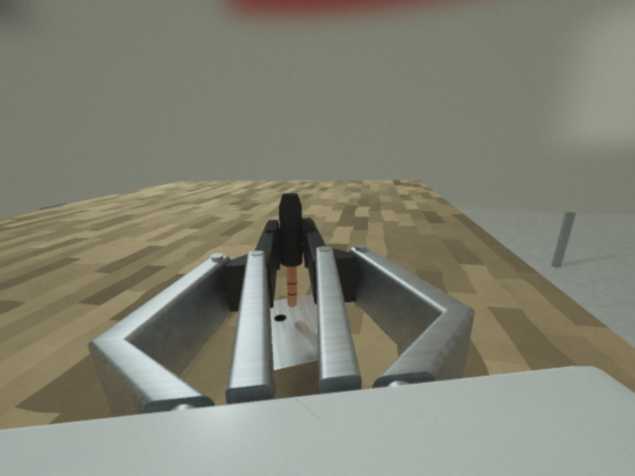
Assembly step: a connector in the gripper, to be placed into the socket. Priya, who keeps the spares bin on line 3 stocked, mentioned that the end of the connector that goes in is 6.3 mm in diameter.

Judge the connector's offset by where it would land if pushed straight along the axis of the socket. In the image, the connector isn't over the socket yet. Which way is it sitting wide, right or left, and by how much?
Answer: Right, 8 mm
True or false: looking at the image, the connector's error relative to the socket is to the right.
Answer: True
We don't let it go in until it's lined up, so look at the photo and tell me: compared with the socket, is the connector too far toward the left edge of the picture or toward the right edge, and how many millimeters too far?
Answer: Toward the right edge, 8 mm
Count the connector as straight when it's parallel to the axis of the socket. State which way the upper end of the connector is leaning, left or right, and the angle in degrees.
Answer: Right, 2 degrees
